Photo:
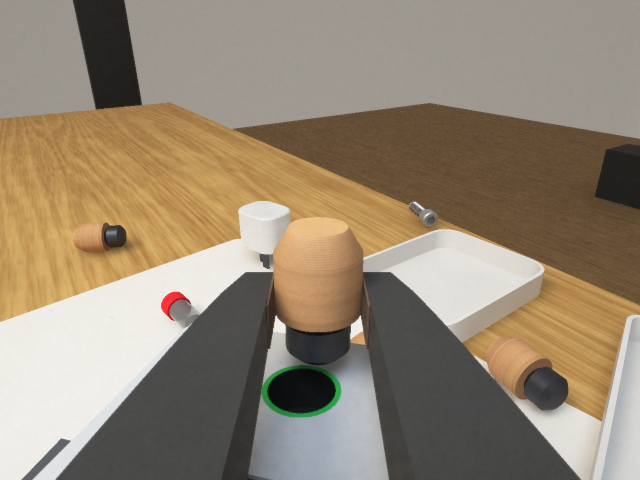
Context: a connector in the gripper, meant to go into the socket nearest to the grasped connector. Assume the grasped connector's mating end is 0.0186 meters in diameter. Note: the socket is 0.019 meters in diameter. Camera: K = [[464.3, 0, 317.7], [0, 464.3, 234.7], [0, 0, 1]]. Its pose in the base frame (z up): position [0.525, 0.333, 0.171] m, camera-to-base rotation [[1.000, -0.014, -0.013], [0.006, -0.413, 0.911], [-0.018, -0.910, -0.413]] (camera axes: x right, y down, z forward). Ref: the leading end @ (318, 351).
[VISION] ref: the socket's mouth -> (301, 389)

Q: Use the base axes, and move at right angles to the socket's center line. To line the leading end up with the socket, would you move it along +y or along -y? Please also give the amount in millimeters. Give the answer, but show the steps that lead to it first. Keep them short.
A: Move right ≈ -4.7 mm, along [1.00, 0.03, -0.02]
Move farther from the camera ≈ -8.8 mm, along [-0.03, 1.00, -0.07]
y: -4.7 × 0.03 + -8.8 × 1.0 = -8.9 mm
Answer: 8.9 mm -y
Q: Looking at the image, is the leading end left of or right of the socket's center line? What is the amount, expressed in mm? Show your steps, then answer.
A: Leading end at (318, 351), socket at (301, 389)
Gap along the axis ≈ 6.2 mm
Pushed straight in, it lands at (317, 369)
Its miss has a component of 16.5 px right
Scale that way ≈ 3.5 px/mm
Offset = 16.5 / 3.5 = 4.7 mm
Answer: 4.7 mm right
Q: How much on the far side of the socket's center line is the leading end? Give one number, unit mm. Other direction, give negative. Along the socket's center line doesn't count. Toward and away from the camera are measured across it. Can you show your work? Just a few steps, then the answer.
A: Leading end at (318, 351), socket at (301, 389)
Gap along the axis ≈ 6.2 mm
Pushed straight in, it lands at (317, 369)
Its miss has a component of 19.6 px farther from the camera
Scale that way ≈ 2.23 px/mm
Offset = 19.6 / 2.23 = 8.8 mm
Answer: 8.8
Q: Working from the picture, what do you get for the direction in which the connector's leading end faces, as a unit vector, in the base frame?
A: [-0.02, -0.08, -1.00]
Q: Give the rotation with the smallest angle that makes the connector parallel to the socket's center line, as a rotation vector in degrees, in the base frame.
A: [0, 0, 0]
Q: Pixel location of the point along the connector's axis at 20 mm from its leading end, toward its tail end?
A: (318, 289)
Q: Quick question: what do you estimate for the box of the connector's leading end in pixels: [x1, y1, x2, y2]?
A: [295, 339, 340, 365]
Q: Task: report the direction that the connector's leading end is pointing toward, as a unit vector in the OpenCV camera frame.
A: [0.00, 0.94, 0.34]
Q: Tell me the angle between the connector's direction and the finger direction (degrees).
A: 90
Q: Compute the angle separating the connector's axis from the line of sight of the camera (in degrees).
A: 56
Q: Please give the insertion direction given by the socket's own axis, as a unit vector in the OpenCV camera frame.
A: [0.00, 0.94, 0.34]
